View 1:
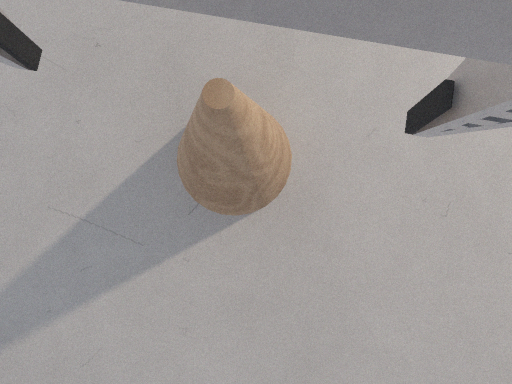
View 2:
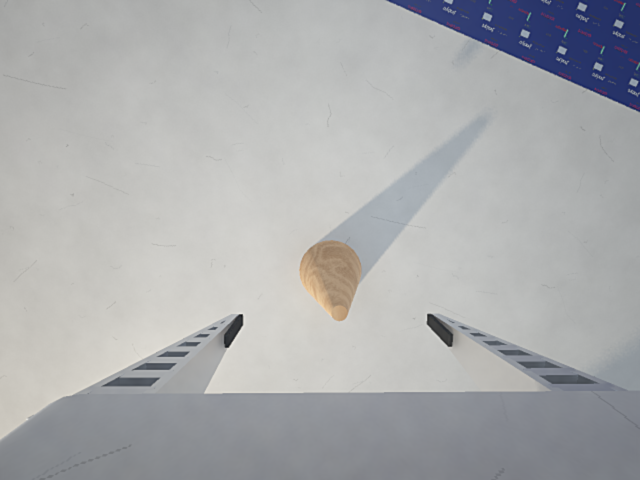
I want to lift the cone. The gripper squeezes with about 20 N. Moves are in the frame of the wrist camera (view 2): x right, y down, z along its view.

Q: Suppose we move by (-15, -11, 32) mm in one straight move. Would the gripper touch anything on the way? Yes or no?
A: No
